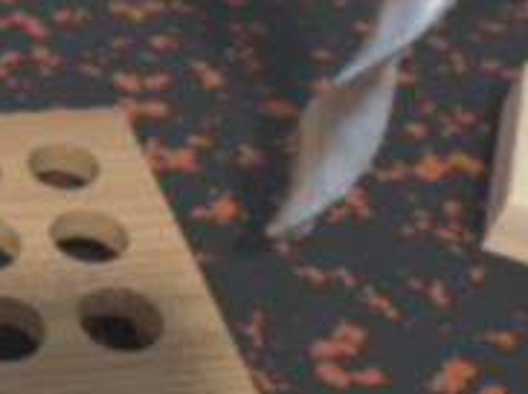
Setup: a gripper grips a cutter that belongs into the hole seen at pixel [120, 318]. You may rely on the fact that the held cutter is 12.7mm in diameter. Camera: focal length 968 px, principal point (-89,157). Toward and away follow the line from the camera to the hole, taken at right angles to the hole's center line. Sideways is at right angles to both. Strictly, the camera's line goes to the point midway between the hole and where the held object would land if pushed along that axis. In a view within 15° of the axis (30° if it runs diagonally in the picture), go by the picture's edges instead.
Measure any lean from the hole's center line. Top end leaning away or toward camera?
away
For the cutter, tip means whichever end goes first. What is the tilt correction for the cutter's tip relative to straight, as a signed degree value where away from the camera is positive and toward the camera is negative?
+8°
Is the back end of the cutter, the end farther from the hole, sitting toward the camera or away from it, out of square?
Away from it
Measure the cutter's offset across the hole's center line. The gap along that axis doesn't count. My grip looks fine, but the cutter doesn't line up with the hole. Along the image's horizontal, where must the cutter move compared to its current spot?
To the left of it.
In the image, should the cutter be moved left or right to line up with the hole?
Left
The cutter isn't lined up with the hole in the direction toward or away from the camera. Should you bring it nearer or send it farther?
Nearer
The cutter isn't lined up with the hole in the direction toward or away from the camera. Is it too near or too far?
Too far
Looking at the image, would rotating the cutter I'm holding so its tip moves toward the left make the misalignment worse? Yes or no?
Yes
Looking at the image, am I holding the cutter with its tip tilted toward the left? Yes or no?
Yes
